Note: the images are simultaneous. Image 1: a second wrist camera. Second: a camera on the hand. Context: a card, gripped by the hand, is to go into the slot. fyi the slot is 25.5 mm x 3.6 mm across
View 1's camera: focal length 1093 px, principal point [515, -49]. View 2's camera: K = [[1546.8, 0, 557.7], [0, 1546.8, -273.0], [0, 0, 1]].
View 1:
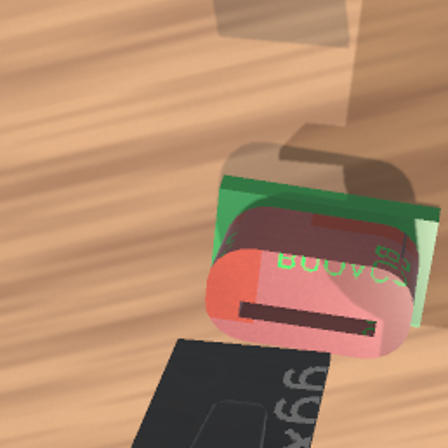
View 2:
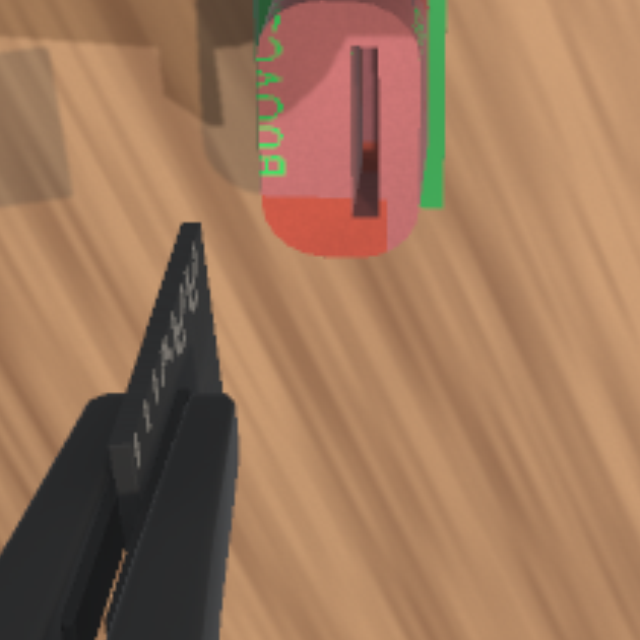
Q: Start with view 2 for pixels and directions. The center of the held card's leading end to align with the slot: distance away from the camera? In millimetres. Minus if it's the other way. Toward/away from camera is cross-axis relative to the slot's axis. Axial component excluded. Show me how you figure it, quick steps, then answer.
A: View 2: leading end at [203, 310], slot at [364, 133]
View 1: leading end at [254, 349], slot at [307, 319]
Let g be the gap along the axis, d the offset away from view 2's camera, and s the offset to the right in view 2
s ≈ -13.3 mm
In view 2 it looks 21.9 mm out along the axis: 0.57 g + 0.82 d + 0.05 s = 21.9
In view 1 it looks 6.2 mm out along the axis: 0.63 g - 0.1 d + 0.77 s = 6.2
Solving: g = 27.4 mm, d = 8.4 mm
Final answer: -8.4
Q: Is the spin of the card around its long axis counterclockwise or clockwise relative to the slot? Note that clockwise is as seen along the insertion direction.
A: counterclockwise
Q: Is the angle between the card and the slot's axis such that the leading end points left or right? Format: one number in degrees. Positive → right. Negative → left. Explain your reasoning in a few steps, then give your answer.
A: Leading end at [203, 310]
10 mm back along its center line: [184, 375]
If it were straight, that would be at [183, 375]
The difference has a component of 1.9 px right
At about 9.52 px/mm, that's 1.9 / 9.52 = 0.2 mm
Its rear end leans asin(0.2 / 10) = 1° that way, so its leading end points left
Final answer: -1
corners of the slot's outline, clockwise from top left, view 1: [239, 301], [376, 321], [374, 337], [238, 316]
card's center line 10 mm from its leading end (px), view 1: [239, 396]
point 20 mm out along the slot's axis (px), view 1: [286, 395]
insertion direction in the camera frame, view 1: [0.00, -0.33, 0.94]
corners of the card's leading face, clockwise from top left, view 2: [181, 221], [201, 220], [224, 395], [205, 396]
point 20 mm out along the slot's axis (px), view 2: [344, 233]
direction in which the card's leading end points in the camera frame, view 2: [-0.02, -0.33, 0.94]
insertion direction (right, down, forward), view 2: [0.00, -0.33, 0.94]
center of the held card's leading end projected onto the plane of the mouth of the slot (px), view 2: [249, 164]
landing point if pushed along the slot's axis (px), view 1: [288, 247]
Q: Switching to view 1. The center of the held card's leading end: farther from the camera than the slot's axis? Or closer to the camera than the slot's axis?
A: closer
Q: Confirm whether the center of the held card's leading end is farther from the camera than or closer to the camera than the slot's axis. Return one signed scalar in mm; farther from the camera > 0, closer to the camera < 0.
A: -14.0
